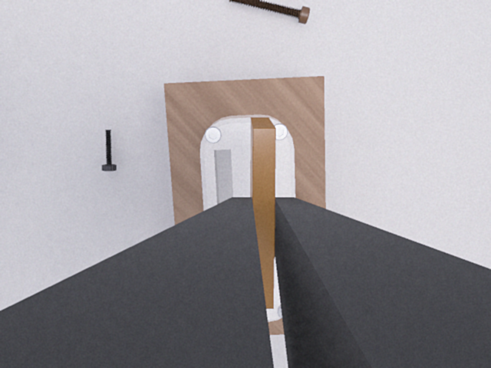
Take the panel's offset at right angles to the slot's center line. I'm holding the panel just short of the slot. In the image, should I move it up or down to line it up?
down

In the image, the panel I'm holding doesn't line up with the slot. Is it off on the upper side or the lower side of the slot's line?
upper

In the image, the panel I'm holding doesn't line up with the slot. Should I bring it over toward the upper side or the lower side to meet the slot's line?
lower

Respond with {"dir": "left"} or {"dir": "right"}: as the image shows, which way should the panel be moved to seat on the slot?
{"dir": "left"}

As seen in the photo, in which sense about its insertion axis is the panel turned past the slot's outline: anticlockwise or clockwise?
clockwise
